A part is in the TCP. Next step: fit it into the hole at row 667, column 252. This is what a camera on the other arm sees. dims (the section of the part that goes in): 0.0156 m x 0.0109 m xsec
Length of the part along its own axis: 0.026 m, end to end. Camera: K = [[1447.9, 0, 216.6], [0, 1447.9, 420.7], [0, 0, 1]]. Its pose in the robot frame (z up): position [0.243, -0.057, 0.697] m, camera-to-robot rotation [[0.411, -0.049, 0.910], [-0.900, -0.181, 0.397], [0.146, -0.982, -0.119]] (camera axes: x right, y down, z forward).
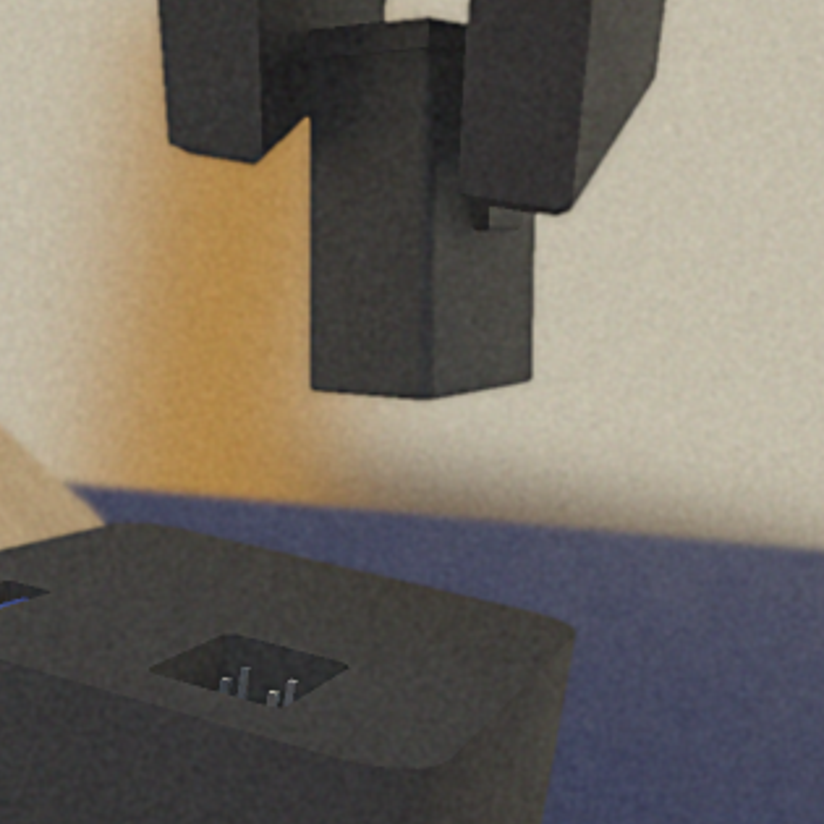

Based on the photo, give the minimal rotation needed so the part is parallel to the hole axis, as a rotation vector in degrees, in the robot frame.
[8, 5, 0]
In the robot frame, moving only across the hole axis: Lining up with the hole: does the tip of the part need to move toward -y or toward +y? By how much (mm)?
+y, 10.0 mm
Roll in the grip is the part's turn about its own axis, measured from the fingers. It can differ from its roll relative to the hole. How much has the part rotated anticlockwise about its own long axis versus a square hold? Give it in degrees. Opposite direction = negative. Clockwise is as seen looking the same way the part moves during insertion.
-15.8
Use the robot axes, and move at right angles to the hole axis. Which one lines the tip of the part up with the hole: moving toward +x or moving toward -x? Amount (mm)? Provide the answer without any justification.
-x, 0.3 mm
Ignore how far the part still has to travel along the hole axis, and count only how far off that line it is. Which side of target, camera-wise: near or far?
Near.
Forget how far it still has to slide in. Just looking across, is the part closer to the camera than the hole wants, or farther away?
closer
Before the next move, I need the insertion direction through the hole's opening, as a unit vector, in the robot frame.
[0.00, 0.00, -1.00]
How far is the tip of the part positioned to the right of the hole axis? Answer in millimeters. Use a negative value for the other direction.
9.6
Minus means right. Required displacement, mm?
9.6 mm
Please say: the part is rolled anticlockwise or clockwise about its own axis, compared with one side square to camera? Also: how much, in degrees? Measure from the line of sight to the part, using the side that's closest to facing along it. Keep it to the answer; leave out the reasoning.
Clockwise, 32.9 degrees
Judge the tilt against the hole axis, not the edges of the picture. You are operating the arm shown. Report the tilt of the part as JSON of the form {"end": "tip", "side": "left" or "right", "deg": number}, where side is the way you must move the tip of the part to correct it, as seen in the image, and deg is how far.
{"end": "tip", "side": "left", "deg": 8.8}
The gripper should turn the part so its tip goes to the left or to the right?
So the tip goes to the left.
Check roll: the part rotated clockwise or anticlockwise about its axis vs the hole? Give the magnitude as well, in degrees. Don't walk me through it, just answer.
Clockwise, 16.4 degrees
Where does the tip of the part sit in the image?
(423, 386)
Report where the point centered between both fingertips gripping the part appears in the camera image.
(417, 125)
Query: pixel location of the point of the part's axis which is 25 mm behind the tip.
(426, 48)
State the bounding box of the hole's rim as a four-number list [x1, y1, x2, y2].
[142, 631, 353, 709]
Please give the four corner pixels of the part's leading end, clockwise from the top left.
(302, 391), (419, 373), (538, 382), (427, 402)
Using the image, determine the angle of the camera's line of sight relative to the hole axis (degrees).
73.8 degrees
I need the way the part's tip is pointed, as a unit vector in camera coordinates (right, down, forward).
[0.01, 0.99, 0.14]
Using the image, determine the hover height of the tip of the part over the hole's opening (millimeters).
24.6 mm
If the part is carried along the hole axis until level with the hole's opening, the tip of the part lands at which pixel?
(371, 699)
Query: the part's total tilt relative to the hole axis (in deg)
9.0 degrees
